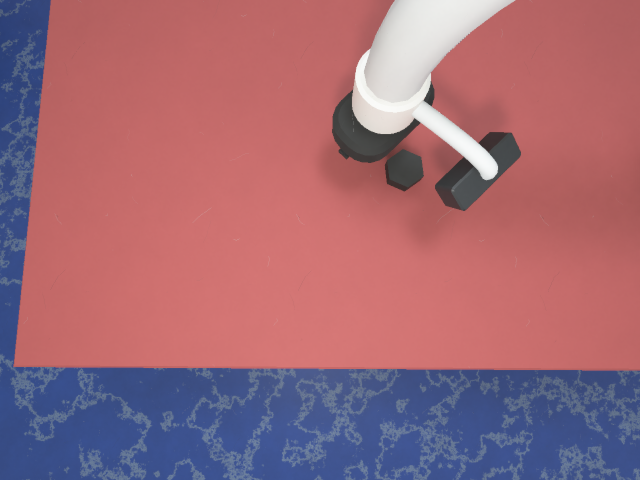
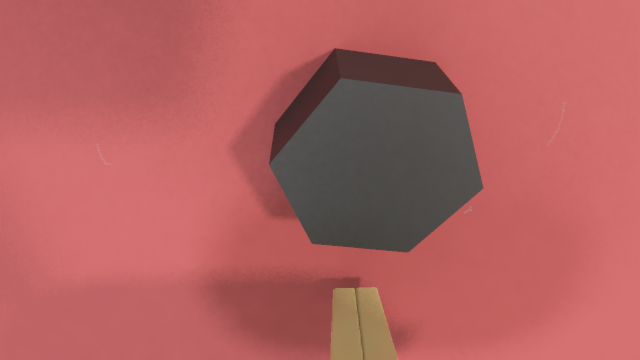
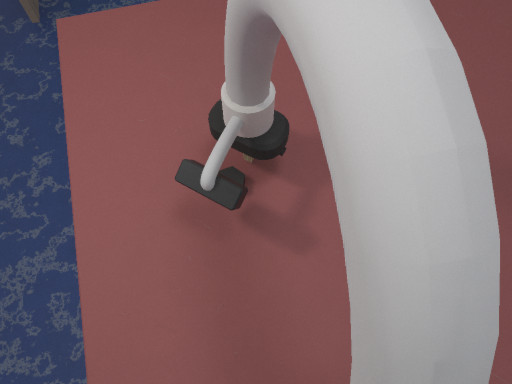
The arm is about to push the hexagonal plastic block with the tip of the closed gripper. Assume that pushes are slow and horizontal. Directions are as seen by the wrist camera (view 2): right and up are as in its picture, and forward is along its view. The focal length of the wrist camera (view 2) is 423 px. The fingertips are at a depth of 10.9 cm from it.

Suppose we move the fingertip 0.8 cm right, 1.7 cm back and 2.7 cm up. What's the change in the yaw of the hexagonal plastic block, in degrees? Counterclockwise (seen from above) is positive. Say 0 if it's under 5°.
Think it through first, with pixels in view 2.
The push goes from (354, 301) to (398, 199).
In view 2, it goes mostly up.
The center of mass is at (372, 154). Projected to the push's height, it's at (371, 147).
The push's line passes right of the center of mass.
Pushing up, right of the center of mass, turns it counterclockwise.
Answer: 13
